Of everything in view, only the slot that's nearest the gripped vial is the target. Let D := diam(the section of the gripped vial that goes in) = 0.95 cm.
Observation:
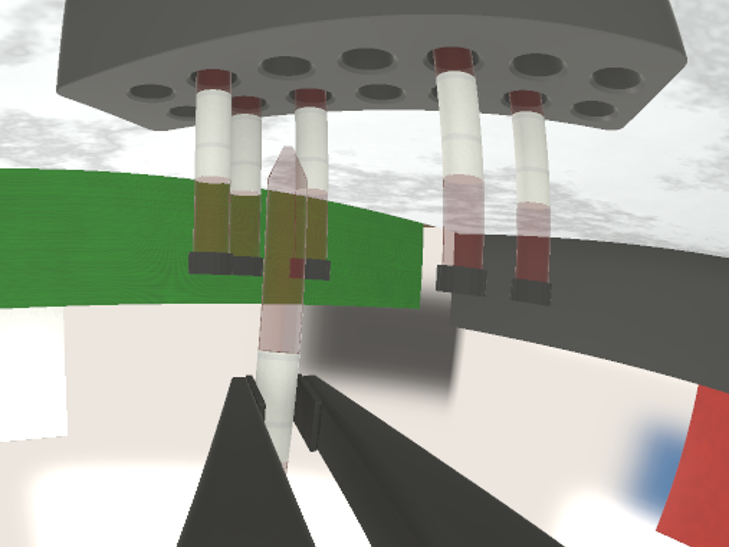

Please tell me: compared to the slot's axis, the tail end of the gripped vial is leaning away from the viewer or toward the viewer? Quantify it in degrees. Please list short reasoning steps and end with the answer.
If it were straight, the gripped vial would be seen about 74° from end-on
It's seen about 66° from end-on
Its tail end leans 74 - 66 = 8° toward the viewer, so its tip points away from the viewer
So: 8° toward
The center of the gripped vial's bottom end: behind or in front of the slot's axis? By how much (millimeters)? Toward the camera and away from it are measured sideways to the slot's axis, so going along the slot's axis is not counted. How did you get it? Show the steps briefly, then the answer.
Tip at [288, 147], slot at [286, 69]
Gap along the axis ≈ 23.3 mm
Pushed straight in, it lands at [286, 64]
Its miss has a component of 5.1 px toward the viewer
Scale that way ≈ 1.65 px/mm
Offset = 5.1 / 1.65 = 3.1 mm
So: 3.1 mm in front
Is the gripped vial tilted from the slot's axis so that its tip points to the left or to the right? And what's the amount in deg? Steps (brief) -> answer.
Tip at [288, 147]
50 mm back along its center line: [278, 354]
If it were straight, that would be at [281, 351]
The difference has a component of 3.1 px to the left
At about 4.21 px/mm, that's 3.1 / 4.21 = 0.7 mm
Its tail end leans asin(0.7 / 50) = 1° that way, so its tip points to the right
So: 1° right
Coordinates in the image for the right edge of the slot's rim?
[312, 69]
